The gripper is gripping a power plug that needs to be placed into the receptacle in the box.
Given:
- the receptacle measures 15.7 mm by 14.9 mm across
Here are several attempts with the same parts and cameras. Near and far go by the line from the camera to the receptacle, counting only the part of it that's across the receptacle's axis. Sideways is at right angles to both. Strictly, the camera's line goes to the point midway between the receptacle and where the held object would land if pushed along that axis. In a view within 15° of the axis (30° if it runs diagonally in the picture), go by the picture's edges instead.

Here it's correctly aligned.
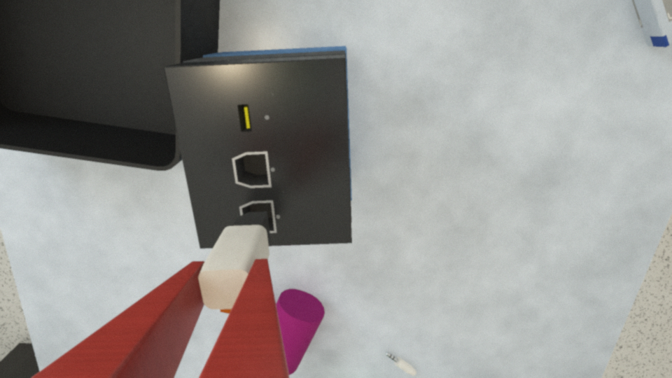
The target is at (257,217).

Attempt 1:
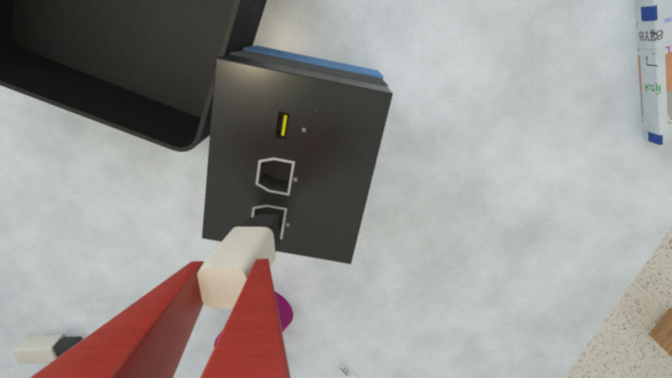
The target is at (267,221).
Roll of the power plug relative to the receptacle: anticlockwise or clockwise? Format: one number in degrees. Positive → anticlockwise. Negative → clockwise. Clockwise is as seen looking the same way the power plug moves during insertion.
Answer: +14
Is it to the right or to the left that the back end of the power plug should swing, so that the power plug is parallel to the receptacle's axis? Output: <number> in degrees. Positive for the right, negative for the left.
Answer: +7

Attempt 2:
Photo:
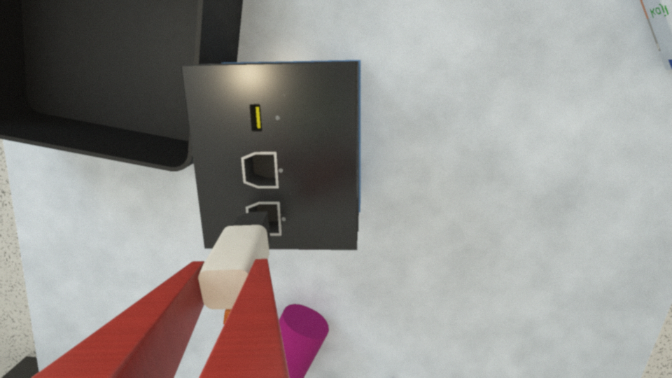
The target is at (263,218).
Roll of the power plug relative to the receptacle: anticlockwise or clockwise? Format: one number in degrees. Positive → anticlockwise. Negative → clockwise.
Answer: +2
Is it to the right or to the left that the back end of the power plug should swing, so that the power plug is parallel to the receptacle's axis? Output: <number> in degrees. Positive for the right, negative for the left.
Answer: -3

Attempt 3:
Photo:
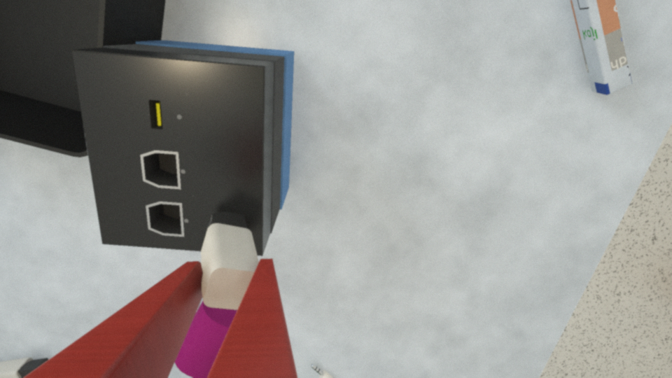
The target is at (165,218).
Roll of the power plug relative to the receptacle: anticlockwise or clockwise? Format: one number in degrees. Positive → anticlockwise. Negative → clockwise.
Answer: -16
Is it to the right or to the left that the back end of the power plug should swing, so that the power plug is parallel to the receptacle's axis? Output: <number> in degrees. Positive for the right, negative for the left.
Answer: -15

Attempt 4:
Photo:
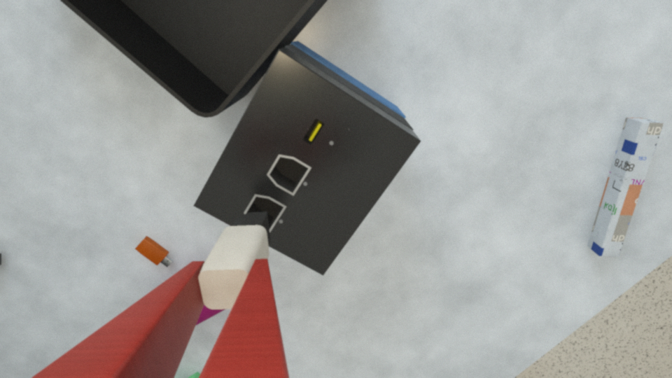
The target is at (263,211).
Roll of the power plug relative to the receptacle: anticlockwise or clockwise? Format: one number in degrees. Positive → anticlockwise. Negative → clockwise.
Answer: +35
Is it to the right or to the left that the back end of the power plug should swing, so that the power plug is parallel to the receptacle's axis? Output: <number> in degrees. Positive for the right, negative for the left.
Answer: 0

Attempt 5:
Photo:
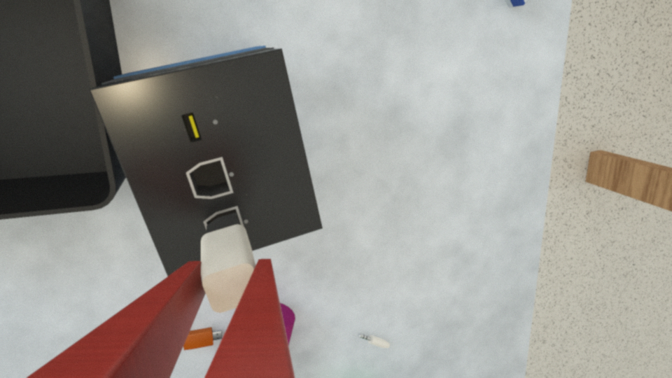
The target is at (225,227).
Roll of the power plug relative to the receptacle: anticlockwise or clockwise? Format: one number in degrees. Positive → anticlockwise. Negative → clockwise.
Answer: 0
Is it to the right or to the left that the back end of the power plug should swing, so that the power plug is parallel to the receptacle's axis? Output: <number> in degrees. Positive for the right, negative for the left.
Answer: 0

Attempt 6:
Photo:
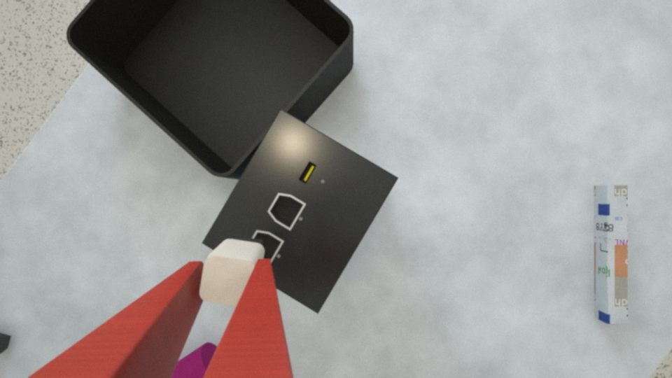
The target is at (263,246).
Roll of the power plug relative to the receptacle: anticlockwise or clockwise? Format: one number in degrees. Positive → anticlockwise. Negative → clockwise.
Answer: +21
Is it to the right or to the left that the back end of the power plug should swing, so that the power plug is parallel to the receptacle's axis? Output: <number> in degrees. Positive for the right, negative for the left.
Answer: -8
